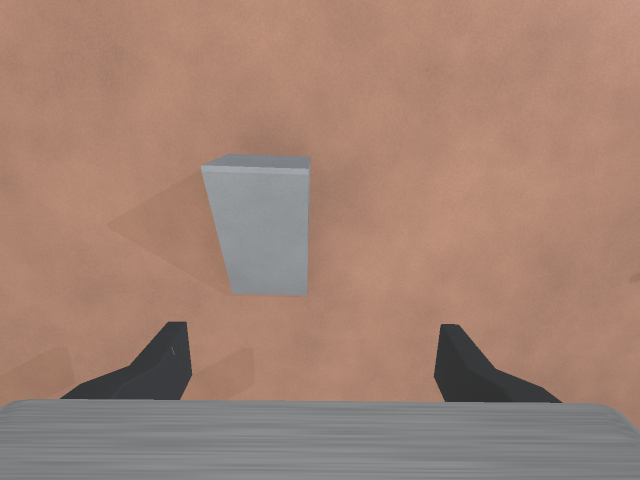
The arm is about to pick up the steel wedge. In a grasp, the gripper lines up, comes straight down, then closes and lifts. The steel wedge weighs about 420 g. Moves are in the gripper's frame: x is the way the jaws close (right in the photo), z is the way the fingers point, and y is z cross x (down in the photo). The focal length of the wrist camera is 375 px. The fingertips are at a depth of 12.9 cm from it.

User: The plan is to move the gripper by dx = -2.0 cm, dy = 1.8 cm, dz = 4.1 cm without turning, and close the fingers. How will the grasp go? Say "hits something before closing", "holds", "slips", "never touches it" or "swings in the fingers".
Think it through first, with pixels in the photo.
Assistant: Open fingertips: (178, 329) and (362, 331)
Their height above the table: 1.7 cm
Way in: clear.
Between the pads: nothing. They close 1.4 cm short of it.
Answer: never touches it
